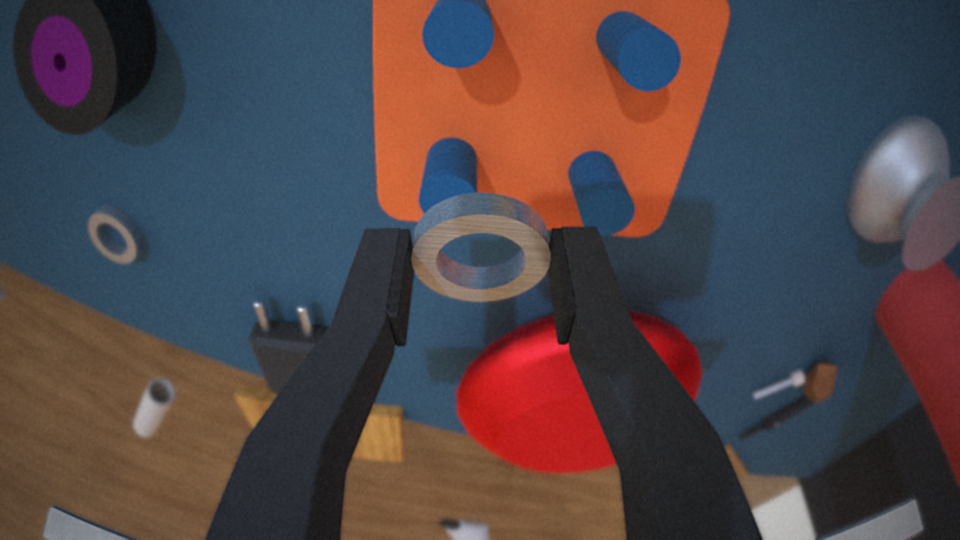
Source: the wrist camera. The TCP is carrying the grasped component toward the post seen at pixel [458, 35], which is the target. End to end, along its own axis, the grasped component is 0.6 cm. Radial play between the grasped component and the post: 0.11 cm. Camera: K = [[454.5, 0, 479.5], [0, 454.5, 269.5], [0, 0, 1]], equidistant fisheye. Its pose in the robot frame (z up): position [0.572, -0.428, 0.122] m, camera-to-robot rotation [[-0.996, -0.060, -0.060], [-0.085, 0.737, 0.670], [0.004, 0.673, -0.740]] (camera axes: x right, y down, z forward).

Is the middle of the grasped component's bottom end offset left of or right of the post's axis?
Right
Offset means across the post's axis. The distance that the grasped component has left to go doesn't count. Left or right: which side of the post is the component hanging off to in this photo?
right
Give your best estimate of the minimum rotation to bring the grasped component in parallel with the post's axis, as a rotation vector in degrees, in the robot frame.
[10, 1, 0]
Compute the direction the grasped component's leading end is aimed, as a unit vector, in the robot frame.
[0.02, -0.18, -0.98]
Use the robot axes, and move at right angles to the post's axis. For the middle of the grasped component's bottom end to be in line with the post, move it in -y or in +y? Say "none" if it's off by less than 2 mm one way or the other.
-y
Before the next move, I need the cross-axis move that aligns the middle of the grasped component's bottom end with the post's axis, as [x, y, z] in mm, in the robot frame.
[7.6, -34.2, 0.0]
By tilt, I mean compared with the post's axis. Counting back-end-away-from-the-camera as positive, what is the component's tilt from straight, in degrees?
10 degrees
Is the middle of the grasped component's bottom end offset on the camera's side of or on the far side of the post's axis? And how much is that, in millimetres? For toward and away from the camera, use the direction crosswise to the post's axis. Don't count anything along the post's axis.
34 mm to the far side
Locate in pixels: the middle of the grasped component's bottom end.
(480, 240)
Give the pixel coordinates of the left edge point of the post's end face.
(422, 34)
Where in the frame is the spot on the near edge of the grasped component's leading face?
(484, 191)
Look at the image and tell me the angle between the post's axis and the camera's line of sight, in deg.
13
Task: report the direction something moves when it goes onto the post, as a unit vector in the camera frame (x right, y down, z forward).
[0.00, -0.67, 0.74]
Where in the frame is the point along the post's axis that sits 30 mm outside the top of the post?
(450, 77)
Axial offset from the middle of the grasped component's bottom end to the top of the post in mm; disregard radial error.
Can't tell exactly from nearly end-on: roughly 17 to 28 mm. A side view would help.
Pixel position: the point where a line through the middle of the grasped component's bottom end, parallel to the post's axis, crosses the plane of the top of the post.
(480, 173)
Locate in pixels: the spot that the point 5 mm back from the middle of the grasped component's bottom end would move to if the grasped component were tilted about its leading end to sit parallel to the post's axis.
(480, 256)
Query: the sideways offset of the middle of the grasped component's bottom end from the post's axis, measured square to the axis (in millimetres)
35
